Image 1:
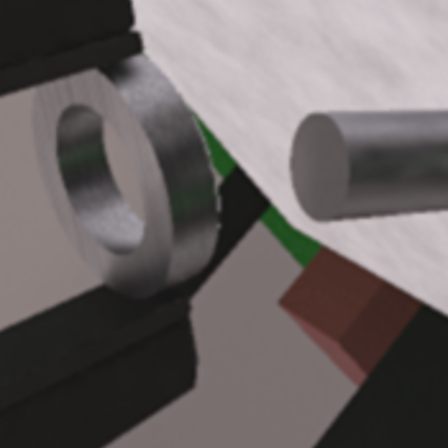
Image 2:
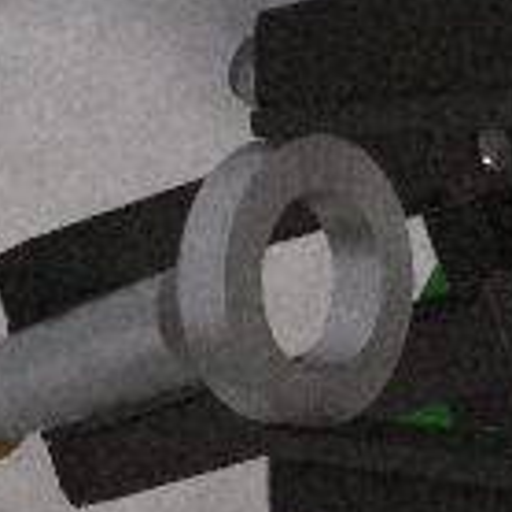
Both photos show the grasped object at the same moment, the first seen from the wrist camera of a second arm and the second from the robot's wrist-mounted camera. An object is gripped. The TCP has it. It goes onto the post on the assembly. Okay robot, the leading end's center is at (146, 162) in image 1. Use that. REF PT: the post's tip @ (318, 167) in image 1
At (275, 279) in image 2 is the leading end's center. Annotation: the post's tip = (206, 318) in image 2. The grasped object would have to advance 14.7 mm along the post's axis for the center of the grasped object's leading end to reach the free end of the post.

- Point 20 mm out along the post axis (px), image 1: (104, 179)
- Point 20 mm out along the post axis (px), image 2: (366, 261)
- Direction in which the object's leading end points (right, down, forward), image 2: [-0.64, 0.02, 0.77]
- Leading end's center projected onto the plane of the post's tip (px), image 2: (164, 319)
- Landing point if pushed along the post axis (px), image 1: (294, 155)
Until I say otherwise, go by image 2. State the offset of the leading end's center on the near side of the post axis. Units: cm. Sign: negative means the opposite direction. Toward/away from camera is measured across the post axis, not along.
0.41
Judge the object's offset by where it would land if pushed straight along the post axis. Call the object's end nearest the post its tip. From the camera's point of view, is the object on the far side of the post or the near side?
The near side
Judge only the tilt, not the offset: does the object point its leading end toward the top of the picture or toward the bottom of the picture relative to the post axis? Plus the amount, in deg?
Up, 16 degrees
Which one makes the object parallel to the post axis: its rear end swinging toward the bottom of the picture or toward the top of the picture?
Up
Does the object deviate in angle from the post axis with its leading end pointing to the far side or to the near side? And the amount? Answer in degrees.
Near side, 6 degrees
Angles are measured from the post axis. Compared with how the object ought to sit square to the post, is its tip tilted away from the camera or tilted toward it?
Toward it
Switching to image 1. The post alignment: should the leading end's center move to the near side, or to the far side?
Near side
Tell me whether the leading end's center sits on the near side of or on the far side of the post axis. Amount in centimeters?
Far side, 0.40 cm
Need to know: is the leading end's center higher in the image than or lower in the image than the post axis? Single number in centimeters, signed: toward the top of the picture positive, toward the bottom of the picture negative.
0.12
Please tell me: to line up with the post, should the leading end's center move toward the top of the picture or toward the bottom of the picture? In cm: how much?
Down, 0.12 cm
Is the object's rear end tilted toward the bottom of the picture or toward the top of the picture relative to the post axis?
Down
